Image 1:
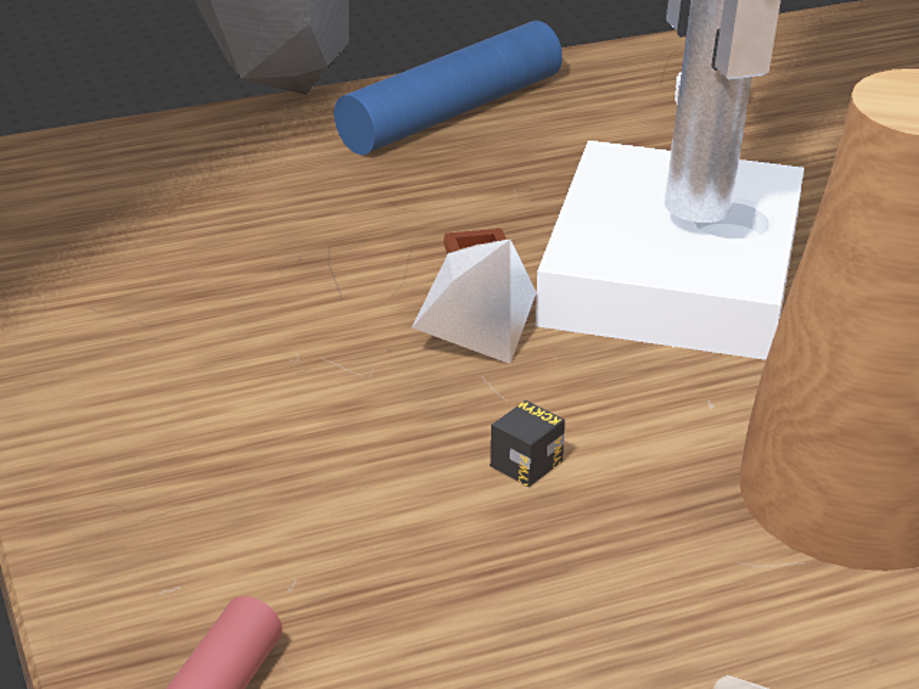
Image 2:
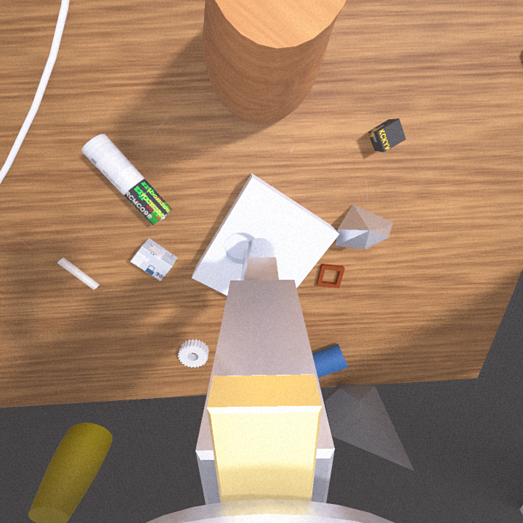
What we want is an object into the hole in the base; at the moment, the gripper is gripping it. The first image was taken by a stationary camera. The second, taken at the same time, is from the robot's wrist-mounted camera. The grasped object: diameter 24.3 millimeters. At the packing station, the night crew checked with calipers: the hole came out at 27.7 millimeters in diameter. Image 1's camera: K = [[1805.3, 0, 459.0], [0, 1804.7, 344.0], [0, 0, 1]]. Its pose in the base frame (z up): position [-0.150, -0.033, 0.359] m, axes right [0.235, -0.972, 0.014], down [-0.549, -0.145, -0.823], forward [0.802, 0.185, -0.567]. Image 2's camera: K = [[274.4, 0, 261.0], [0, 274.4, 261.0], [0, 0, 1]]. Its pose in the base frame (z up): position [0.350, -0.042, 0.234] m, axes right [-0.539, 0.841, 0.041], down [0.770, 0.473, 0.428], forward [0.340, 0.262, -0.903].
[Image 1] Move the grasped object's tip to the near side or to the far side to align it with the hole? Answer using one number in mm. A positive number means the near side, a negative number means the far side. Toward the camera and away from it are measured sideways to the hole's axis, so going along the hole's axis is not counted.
-8.3

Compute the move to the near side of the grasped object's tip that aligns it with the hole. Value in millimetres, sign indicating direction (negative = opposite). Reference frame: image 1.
-8.3

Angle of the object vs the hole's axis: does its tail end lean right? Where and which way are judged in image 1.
Yes

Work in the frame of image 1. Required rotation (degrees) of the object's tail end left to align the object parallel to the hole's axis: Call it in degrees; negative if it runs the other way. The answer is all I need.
+2
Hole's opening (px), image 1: [731, 217]
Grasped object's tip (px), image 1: [697, 205]
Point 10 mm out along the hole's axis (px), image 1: [734, 193]
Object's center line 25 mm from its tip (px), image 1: [706, 144]
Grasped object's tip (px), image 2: [259, 252]
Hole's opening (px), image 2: [241, 249]
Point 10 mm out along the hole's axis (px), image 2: [240, 254]
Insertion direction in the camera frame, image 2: [-0.04, -0.43, 0.90]
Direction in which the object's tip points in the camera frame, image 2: [0.00, -0.42, 0.91]
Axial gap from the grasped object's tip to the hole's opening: 8.3 mm
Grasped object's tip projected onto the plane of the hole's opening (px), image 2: [259, 248]
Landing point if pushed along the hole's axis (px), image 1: [695, 225]
